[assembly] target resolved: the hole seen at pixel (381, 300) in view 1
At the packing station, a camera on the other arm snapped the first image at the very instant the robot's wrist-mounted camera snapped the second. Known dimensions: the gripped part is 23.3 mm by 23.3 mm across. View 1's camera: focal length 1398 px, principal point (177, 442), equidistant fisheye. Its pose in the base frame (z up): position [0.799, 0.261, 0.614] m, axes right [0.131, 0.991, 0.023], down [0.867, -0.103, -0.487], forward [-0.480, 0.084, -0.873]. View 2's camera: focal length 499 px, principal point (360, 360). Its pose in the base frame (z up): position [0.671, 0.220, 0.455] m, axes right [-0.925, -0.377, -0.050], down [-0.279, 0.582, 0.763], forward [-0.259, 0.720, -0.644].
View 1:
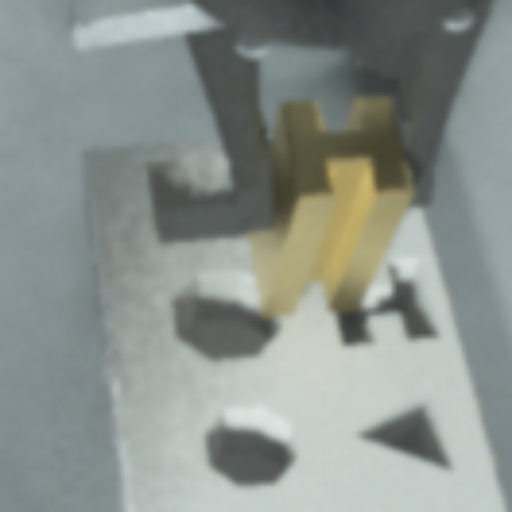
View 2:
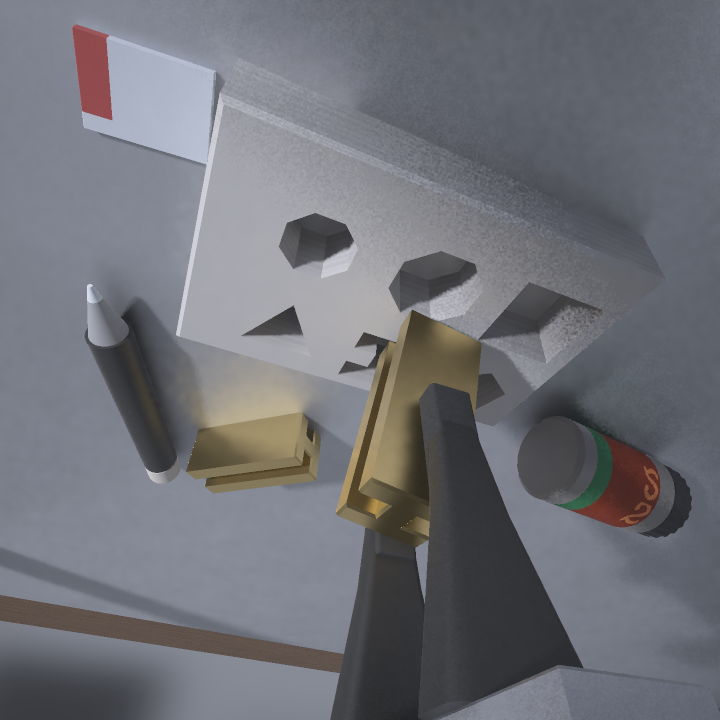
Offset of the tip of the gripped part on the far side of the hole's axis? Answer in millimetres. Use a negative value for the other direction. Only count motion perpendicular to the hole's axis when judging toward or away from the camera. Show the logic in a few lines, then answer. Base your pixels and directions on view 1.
View 1: tip at (302, 270), hole at (381, 300)
View 2: tip at (428, 347), hole at (382, 364)
Let g be the gap along the axis, d the offset away from view 1's camera, and s the offset to the right in view 1
s ≈ -19.5 mm
In view 1 it looks 2.4 mm out along the axis: 0.59 g + 0.81 d + 0.04 s = 2.4
In view 2 it looks 14.2 mm across the axis (right is positive): 0.72 d - 0.69 s = 14.2
Solving: g = 4.0 mm, d = 1.0 mm
Answer: +1.0

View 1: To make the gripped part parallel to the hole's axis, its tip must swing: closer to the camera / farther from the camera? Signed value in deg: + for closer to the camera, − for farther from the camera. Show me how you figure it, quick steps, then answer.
Tip at (302, 270)
50 mm back along its center line: (340, 163)
If it were straight, that would be at (325, 128)
The difference has a component of 28.4 px closer to the camera
At about 3.6 px/mm, that's 28.4 / 3.6 = 7.9 mm
Its tail end leans asin(7.9 / 50) = 9° that way, so its tip points farther from the camera
Answer: +9

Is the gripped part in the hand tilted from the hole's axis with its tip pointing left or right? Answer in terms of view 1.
left
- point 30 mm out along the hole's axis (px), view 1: (400, 222)
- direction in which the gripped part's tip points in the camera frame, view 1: [-0.07, 0.33, 0.94]
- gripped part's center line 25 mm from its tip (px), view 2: (416, 410)
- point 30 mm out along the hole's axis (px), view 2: (380, 441)
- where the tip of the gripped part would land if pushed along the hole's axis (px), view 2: (428, 338)
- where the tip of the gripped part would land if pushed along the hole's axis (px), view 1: (300, 280)
